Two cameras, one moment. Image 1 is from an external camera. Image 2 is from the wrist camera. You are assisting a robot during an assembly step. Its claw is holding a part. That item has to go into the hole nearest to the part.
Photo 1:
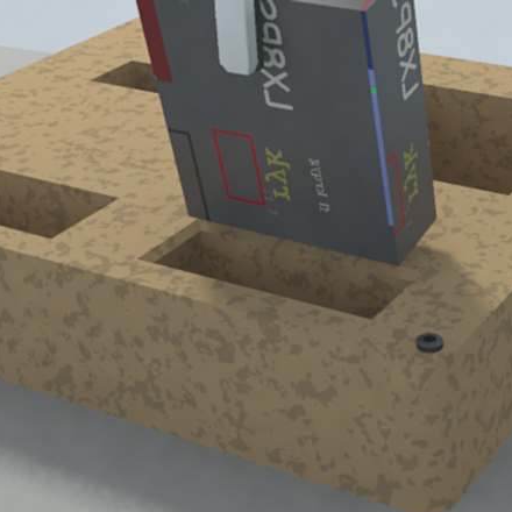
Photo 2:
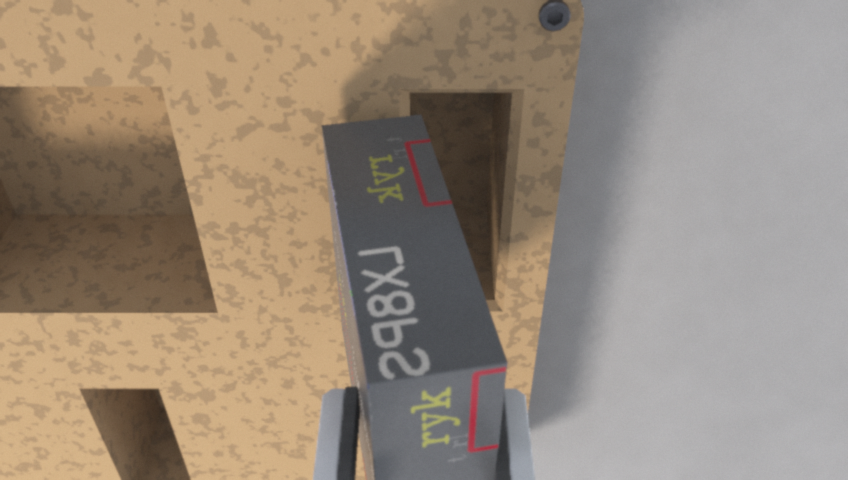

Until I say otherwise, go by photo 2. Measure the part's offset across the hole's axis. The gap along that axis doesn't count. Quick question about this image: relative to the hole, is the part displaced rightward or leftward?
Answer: It's displaced leftward.
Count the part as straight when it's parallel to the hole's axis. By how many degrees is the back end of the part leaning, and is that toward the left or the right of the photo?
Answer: 11.0°, toward the right.
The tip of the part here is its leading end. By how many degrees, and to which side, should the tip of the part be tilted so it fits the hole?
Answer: 11.0° to the right
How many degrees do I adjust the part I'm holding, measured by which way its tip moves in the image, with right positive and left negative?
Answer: 11.0°
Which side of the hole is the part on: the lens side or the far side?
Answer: the far side
